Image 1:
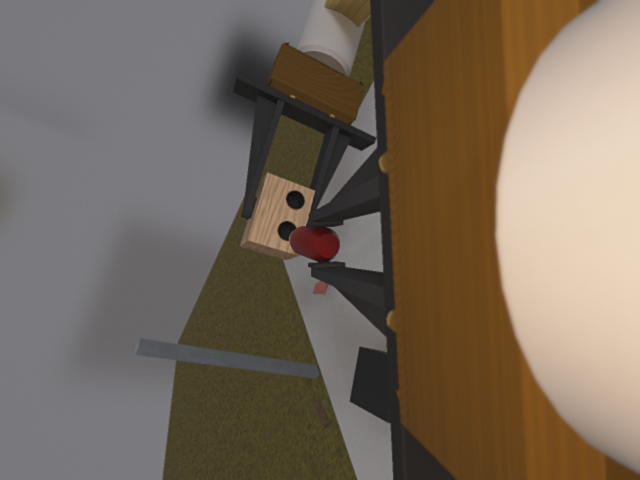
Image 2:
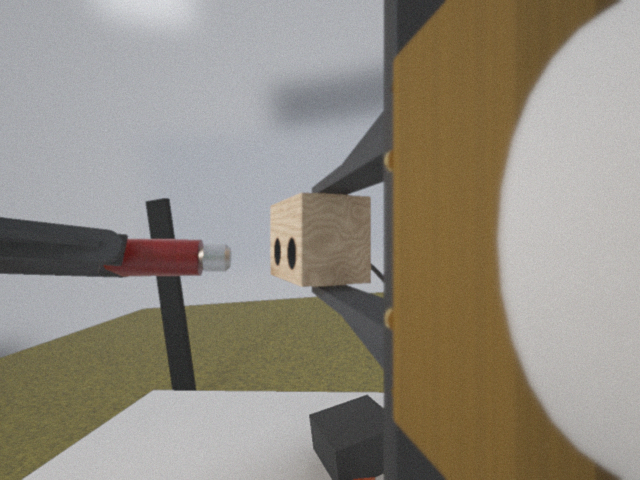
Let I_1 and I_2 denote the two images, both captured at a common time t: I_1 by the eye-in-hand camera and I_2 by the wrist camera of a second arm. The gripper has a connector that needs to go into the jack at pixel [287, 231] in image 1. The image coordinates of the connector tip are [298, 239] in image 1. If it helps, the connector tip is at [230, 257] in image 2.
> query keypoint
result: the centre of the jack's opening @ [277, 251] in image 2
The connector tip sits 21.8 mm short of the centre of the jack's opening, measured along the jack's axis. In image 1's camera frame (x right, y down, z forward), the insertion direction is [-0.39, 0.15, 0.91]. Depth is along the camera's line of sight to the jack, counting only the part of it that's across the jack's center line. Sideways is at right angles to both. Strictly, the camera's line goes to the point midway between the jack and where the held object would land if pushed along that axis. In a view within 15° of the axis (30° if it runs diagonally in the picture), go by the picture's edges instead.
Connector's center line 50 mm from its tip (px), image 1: [324, 245]
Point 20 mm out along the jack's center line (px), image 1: [296, 225]
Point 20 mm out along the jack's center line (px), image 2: [236, 252]
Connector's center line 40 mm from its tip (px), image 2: [144, 257]
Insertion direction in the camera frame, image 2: [0.93, 0.00, 0.38]
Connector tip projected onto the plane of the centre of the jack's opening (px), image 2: [273, 256]
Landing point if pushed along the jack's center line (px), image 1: [288, 244]
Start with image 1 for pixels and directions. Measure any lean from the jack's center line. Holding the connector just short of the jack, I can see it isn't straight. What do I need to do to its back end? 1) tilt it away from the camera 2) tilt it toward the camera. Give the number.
1
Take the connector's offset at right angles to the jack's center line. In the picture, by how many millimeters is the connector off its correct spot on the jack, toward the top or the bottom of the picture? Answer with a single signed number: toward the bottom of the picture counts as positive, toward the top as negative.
+8.4 mm
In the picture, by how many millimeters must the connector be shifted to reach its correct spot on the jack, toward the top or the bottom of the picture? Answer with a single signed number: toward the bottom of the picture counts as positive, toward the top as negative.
-8.4 mm
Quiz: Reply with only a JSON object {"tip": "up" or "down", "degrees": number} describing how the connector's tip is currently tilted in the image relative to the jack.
{"tip": "up", "degrees": 9}
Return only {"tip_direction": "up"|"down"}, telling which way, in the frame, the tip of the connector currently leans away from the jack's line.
{"tip_direction": "up"}
